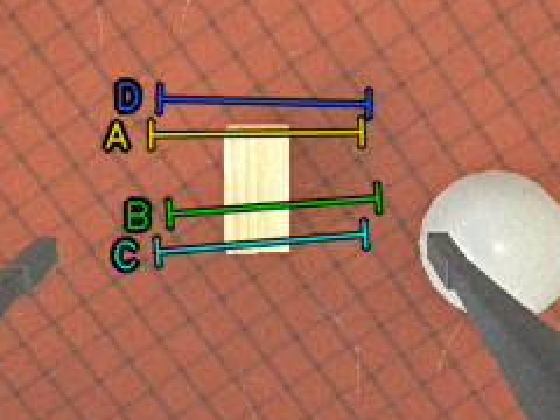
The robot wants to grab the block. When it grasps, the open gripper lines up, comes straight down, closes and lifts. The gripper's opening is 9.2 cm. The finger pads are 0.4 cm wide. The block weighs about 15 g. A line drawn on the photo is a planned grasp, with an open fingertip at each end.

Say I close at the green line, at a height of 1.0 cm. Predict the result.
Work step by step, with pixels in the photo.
Open fingertips: (169, 213) and (377, 198)
Way in: clear.
The fingers overlap it by 0.8 cm from their tips.
Width at the pads: 2.7 cm
Once gripped, the pads press on it head-on.
Weight: about 15 g
Center of mass: (257, 187), 0.9 cm horizontally from the middle of where it's gripped
The pads can hold that.
Answer: It's held firmly, and lifts cleanly.
